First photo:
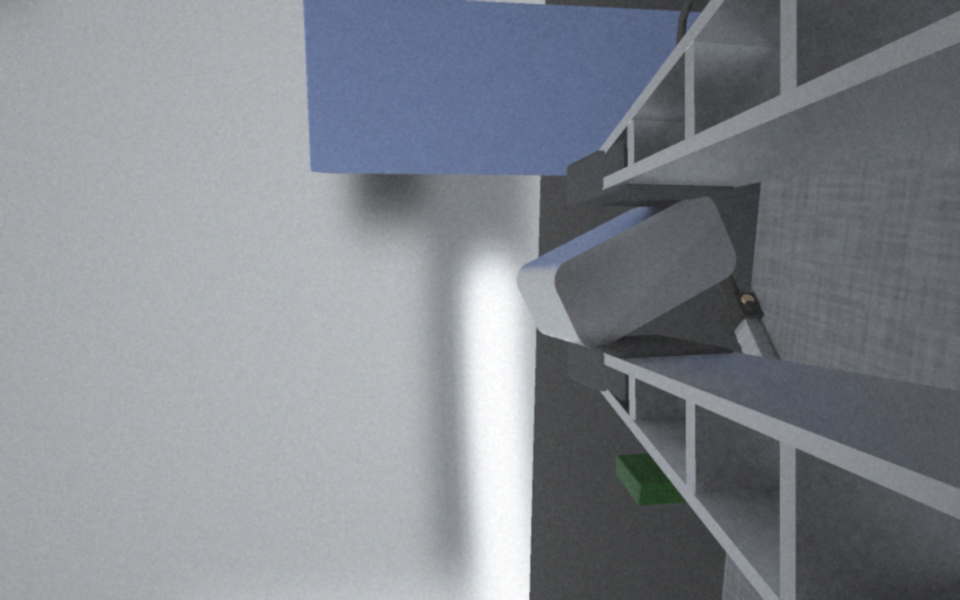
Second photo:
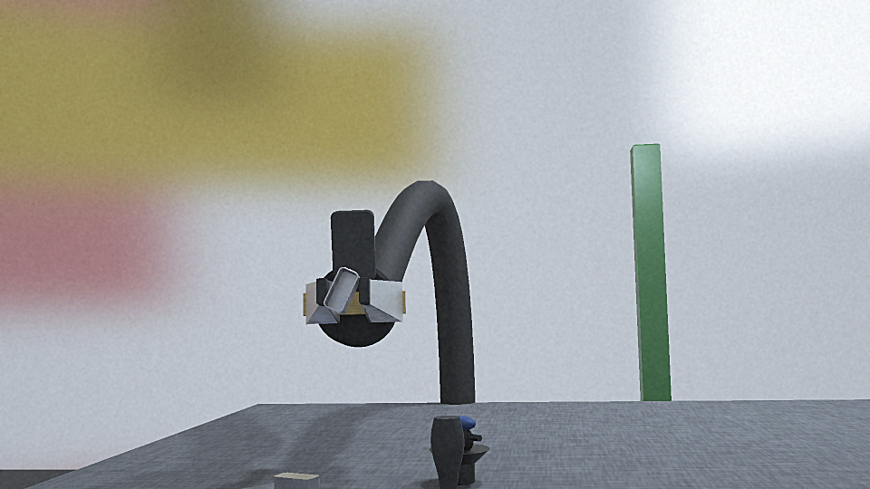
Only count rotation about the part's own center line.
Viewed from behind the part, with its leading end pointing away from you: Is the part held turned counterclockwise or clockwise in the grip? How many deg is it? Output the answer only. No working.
26° counterclockwise
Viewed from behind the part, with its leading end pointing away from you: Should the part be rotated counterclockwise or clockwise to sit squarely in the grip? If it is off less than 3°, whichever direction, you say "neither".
clockwise
